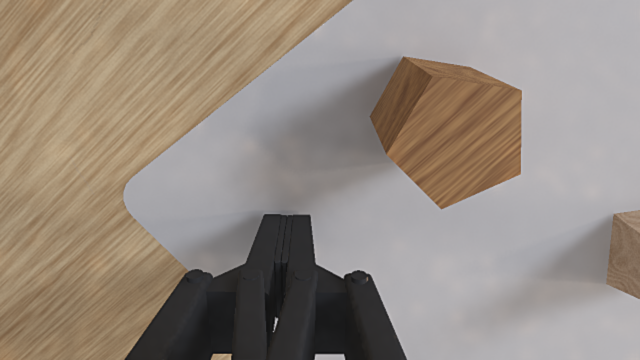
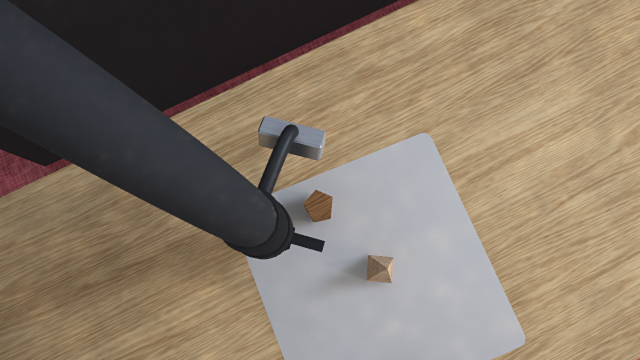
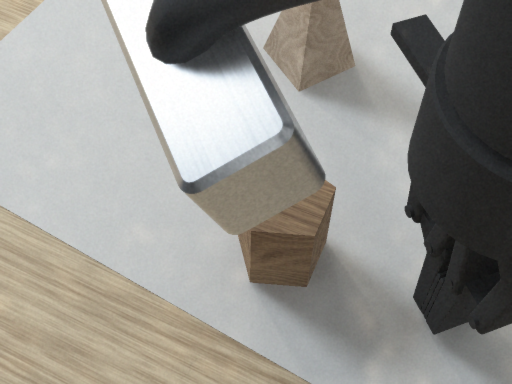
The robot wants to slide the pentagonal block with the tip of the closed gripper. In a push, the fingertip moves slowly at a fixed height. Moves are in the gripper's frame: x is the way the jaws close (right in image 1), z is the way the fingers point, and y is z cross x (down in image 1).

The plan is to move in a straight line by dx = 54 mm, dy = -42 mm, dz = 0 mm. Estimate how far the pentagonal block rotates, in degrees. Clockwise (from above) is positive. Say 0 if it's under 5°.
-62
